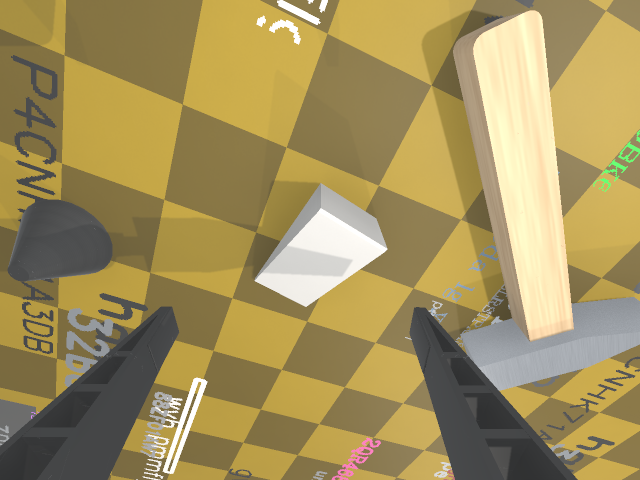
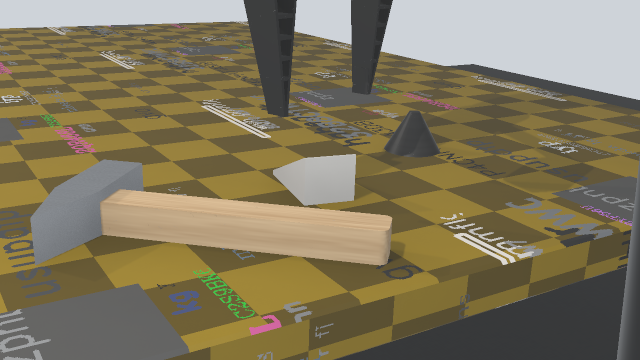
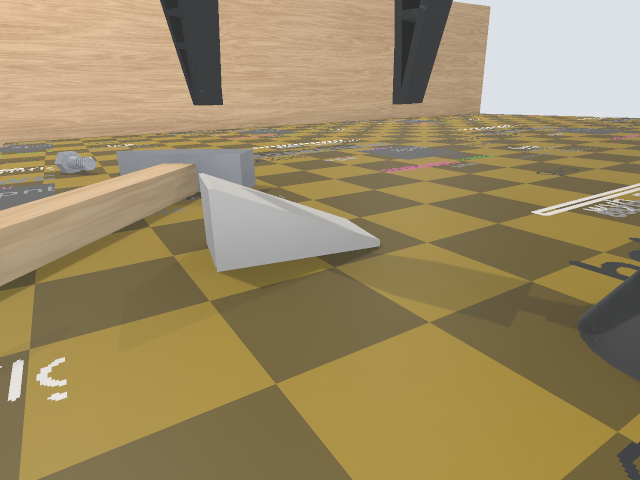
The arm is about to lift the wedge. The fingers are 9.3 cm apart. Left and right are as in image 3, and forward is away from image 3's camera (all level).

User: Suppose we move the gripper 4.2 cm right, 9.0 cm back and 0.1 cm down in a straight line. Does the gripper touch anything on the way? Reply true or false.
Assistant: false
